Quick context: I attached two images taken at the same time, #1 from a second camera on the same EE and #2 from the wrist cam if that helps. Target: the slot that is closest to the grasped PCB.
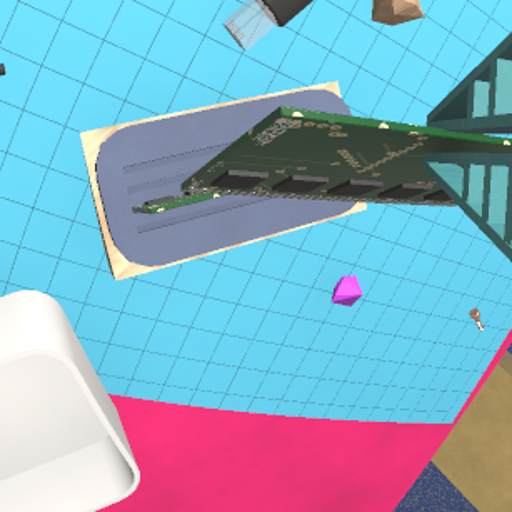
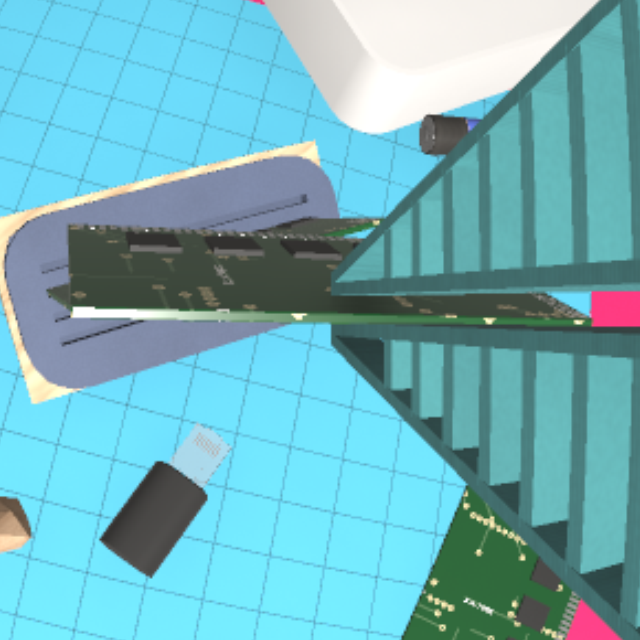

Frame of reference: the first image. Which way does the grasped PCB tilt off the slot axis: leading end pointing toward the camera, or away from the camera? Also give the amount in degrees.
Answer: Toward, 8°
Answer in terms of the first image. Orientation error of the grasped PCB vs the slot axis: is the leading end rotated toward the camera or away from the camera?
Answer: Toward
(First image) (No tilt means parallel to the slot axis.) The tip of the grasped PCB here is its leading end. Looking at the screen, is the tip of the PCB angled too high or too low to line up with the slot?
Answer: Too low
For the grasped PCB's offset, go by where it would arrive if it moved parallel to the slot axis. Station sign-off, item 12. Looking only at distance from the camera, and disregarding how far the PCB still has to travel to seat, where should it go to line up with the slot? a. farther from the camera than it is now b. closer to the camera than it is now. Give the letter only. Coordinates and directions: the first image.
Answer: b
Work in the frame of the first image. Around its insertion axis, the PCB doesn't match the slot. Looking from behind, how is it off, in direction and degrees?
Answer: Clockwise by 16°
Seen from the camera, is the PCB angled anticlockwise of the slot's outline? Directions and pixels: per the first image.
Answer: No
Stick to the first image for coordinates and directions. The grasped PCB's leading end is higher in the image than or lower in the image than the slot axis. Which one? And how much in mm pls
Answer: Higher, 0.3 mm
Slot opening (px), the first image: x=244, y=201
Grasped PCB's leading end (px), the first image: x=332, y=197
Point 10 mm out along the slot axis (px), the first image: x=252, y=201
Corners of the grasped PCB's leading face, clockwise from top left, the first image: x=187, y=185, x=447, y=201, x=448, y=206, x=187, y=192
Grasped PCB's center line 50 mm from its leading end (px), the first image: x=467, y=139
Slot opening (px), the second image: x=179, y=231
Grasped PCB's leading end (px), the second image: x=272, y=236
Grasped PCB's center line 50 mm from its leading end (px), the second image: x=357, y=316
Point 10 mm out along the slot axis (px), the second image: x=189, y=231
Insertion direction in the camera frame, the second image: [-0.43, -0.09, 0.90]
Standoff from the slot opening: 74.2 mm
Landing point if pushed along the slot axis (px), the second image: x=173, y=232
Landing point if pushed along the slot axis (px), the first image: x=249, y=200
